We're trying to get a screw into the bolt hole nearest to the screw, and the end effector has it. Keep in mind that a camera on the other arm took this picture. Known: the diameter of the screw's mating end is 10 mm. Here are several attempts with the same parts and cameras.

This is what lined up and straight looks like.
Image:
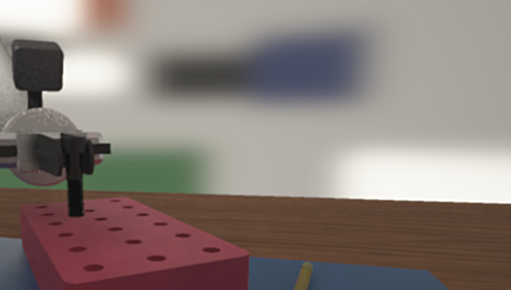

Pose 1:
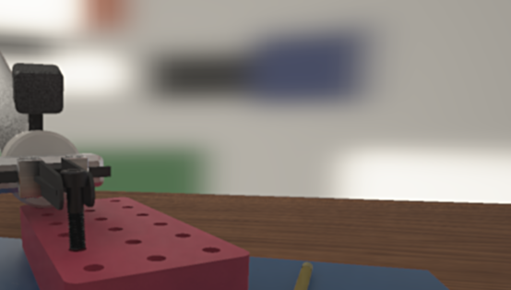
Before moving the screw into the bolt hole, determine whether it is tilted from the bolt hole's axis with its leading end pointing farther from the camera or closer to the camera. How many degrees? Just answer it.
0°
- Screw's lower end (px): (77, 247)
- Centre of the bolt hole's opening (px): (77, 249)

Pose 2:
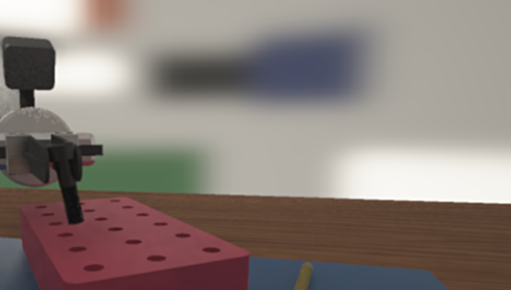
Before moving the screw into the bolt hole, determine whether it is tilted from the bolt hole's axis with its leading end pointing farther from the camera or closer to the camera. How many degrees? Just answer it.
Farther, 1°
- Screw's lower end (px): (76, 222)
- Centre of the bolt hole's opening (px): (77, 249)

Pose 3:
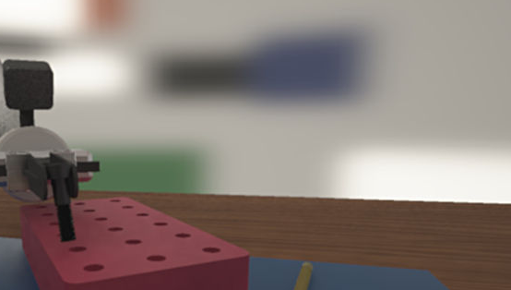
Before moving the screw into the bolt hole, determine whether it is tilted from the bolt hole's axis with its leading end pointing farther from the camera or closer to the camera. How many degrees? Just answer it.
Closer, 7°
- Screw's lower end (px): (68, 240)
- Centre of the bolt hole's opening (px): (77, 249)

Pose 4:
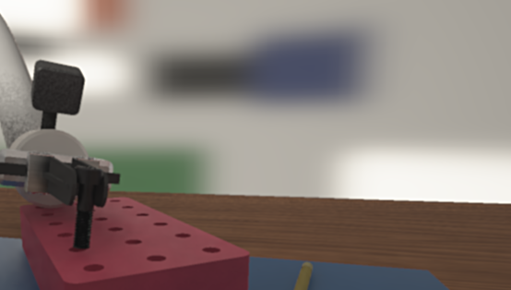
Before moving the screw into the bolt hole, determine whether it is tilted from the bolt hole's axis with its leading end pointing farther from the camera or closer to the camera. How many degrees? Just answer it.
Closer, 2°
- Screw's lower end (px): (81, 247)
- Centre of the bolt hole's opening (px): (77, 249)

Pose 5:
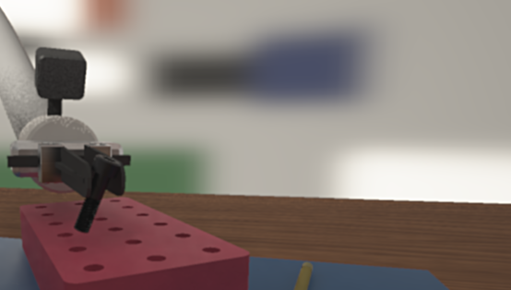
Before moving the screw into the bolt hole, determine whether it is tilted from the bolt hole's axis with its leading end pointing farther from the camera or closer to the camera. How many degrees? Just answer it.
Farther, 6°
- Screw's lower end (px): (81, 229)
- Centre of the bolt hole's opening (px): (77, 249)

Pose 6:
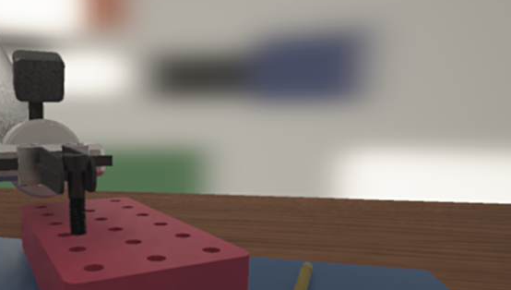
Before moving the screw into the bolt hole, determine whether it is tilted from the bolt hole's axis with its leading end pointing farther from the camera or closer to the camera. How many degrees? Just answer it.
0°
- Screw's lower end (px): (78, 233)
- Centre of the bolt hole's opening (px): (77, 249)

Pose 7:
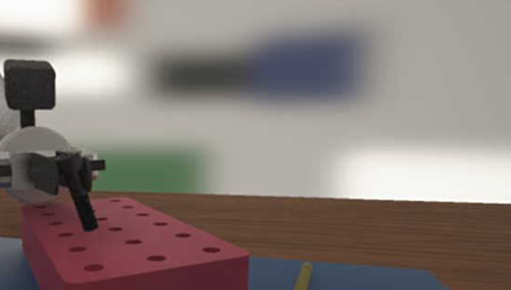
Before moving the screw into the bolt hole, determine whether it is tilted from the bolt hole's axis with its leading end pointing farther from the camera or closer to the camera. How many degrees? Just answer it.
Farther, 4°
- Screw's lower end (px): (91, 229)
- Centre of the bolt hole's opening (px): (77, 249)
